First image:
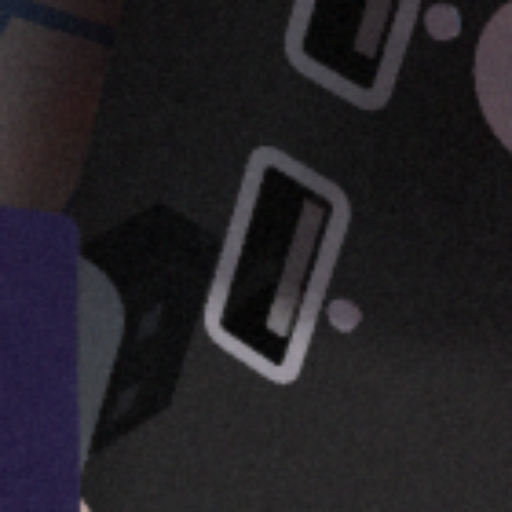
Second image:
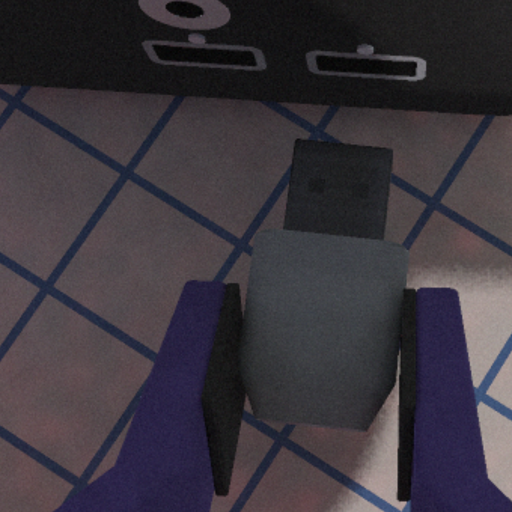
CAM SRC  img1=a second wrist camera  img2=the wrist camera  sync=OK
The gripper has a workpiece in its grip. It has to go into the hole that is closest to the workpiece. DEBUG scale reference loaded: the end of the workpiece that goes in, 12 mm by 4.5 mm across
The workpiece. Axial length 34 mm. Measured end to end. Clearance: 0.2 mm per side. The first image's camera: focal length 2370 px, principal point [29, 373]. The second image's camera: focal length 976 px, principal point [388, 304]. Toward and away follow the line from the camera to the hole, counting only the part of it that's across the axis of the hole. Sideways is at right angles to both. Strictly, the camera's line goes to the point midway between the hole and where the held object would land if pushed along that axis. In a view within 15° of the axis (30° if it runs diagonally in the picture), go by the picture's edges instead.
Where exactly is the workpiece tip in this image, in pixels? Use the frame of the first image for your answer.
[166, 305]
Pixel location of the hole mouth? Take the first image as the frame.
[274, 267]
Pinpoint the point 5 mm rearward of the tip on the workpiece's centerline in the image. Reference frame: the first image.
[112, 337]
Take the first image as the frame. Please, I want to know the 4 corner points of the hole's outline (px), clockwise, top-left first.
[267, 161], [335, 203], [282, 368], [218, 326]
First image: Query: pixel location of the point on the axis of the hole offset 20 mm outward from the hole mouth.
[61, 401]
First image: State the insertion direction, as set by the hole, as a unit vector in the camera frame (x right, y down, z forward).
[0.64, -0.39, 0.66]
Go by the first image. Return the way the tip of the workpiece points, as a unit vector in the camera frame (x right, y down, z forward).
[0.62, -0.37, 0.69]
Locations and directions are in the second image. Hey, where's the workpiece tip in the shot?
[344, 149]
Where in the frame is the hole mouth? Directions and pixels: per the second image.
[366, 65]
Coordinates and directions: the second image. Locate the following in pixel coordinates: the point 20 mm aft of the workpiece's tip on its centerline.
[325, 308]
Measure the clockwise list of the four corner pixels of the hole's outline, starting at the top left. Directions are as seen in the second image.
[314, 54], [417, 60], [415, 76], [317, 70]
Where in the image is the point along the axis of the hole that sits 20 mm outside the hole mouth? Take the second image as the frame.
[354, 222]
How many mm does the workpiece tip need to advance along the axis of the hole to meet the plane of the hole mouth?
10.7 mm
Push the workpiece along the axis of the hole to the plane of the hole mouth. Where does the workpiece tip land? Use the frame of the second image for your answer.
[351, 66]
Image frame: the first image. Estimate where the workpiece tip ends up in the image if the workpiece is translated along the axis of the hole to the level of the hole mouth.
[276, 237]
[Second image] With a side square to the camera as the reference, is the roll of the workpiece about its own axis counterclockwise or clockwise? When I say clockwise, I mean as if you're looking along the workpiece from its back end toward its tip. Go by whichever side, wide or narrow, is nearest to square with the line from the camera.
counterclockwise
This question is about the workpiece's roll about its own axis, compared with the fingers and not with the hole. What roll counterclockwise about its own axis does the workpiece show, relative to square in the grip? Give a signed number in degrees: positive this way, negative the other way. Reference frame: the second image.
0
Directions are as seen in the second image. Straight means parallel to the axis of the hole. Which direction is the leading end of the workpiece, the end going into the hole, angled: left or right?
right
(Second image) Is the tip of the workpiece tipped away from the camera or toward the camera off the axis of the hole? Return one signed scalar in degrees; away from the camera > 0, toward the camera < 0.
1
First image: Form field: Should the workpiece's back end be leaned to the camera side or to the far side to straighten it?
The back end should be leaned 3° to the far side.
